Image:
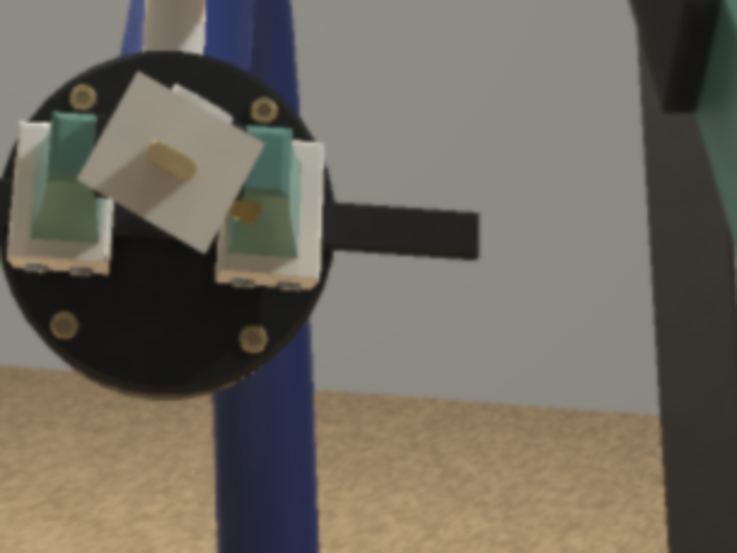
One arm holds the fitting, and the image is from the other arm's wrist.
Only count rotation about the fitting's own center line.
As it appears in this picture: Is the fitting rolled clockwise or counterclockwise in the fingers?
Clockwise
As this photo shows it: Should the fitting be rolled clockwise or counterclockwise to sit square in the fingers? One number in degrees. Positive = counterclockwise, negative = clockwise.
26
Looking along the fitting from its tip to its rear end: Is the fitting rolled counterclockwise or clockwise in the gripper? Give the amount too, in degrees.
26° clockwise
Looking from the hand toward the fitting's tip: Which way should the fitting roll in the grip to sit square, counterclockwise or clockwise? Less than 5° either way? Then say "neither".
Clockwise
